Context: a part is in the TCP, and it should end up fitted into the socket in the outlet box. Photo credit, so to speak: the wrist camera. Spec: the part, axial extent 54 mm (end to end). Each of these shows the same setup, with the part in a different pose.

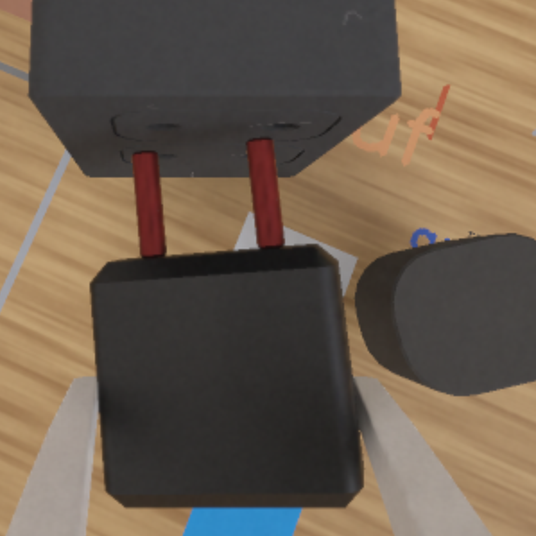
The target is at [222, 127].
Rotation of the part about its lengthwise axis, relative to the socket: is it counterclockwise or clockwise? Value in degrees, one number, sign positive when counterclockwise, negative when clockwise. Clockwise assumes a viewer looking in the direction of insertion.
15
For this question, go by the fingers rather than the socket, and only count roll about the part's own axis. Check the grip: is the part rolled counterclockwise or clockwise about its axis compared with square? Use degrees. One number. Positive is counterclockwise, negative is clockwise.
15
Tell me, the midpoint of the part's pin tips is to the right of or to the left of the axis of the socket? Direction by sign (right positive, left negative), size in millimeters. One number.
-3.6
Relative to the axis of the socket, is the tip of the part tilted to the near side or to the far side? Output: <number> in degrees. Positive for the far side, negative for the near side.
-4
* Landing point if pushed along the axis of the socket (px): [200, 127]

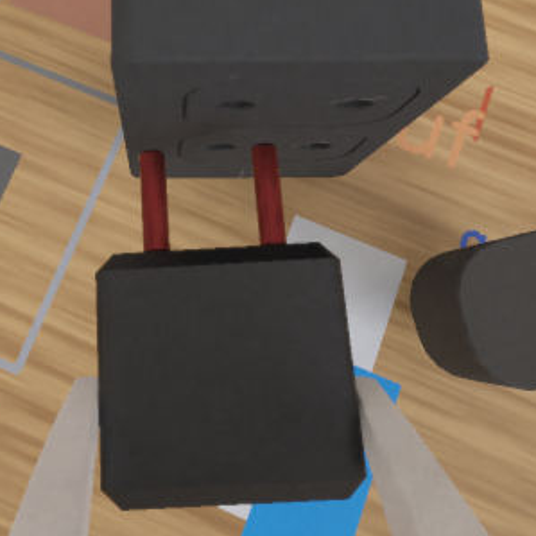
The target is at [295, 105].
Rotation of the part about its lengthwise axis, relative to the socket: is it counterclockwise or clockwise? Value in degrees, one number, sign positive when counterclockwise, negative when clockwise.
2
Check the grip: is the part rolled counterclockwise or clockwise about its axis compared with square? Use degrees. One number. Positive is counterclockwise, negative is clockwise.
3
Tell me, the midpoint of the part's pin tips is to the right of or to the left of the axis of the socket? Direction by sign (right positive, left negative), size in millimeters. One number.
-14.6
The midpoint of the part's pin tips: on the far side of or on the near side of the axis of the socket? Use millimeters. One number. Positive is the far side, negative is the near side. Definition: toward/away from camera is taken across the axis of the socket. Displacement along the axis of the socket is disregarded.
7.5
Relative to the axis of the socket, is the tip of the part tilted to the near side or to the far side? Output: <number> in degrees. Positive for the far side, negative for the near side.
2
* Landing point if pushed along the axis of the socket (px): [206, 120]

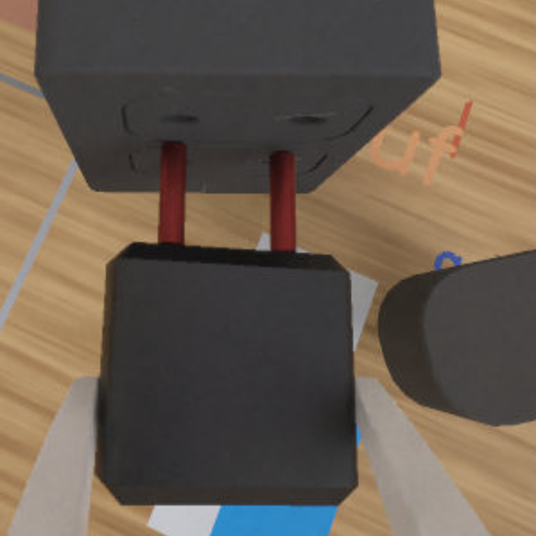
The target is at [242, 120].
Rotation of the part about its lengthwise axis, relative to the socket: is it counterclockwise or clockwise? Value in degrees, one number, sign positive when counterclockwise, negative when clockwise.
-12
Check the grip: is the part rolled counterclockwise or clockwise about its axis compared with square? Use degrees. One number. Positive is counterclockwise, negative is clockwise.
-12
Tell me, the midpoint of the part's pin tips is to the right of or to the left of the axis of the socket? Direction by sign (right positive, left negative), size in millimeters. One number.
-2.2
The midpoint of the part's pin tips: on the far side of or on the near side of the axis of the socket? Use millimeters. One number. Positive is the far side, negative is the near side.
15.5
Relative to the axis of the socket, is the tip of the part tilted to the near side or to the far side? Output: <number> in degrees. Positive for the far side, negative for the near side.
2
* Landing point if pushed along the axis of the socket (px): [228, 143]

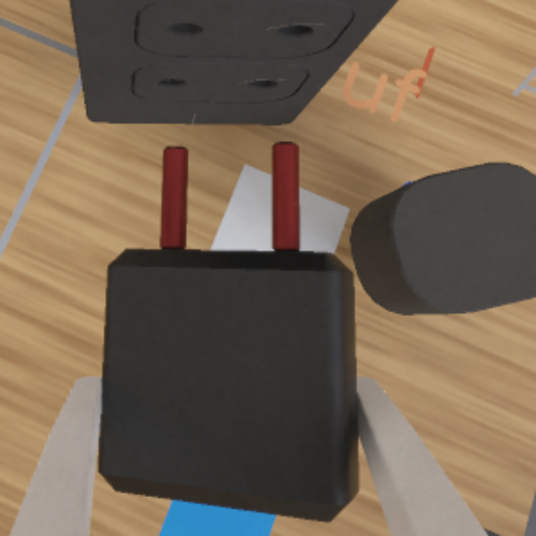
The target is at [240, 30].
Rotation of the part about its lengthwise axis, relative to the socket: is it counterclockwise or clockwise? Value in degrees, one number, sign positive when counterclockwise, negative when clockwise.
26
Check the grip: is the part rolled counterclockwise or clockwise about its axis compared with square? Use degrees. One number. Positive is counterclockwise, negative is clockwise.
23
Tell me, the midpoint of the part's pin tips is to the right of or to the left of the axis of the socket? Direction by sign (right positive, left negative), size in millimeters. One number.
-2.4
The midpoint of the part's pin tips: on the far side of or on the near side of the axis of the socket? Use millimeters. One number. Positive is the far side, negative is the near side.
1.3
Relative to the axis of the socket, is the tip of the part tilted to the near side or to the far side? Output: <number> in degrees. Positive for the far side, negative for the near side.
-2
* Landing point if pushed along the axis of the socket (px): [226, 33]

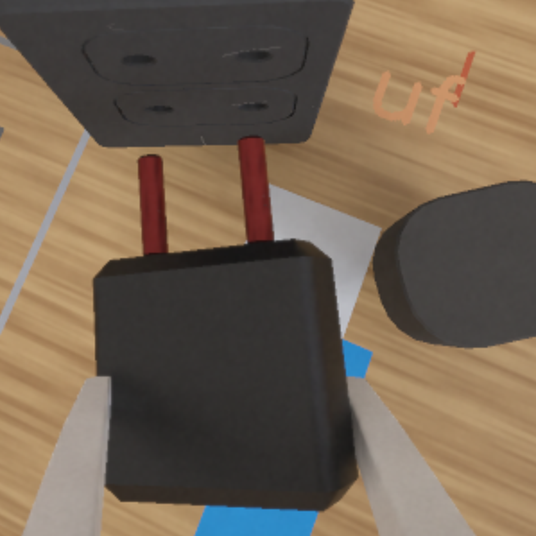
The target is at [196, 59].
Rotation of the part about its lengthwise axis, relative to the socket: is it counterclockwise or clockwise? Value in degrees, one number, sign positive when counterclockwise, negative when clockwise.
23
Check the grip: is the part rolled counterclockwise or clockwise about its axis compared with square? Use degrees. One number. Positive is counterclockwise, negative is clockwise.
30
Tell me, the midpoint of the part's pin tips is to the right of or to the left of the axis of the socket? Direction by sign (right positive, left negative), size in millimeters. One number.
0.2
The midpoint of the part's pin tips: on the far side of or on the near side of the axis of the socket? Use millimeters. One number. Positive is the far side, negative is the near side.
7.1
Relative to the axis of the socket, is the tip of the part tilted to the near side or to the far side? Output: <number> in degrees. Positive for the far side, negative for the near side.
0
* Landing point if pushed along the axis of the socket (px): [197, 72]

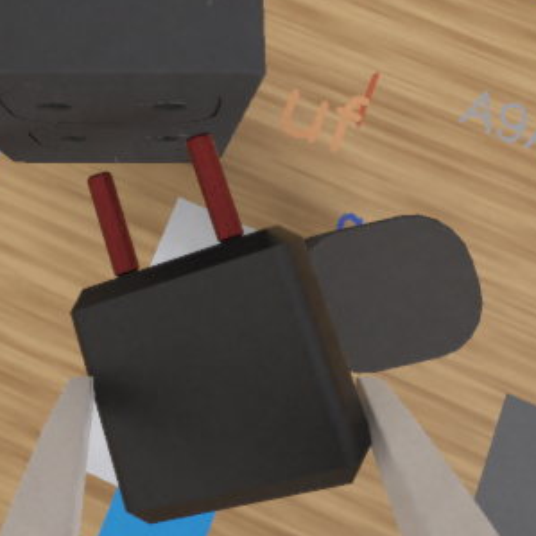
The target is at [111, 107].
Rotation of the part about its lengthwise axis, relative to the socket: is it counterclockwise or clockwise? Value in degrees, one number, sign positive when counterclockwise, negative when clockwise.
25
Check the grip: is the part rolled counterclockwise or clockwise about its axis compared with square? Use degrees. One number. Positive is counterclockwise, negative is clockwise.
25
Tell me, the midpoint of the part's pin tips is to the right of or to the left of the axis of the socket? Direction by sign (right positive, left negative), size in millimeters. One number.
5.9
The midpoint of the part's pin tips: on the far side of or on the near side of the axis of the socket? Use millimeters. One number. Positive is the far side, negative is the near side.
0.1
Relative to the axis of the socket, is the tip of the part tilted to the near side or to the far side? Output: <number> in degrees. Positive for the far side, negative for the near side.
1
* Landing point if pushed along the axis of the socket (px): [146, 107]
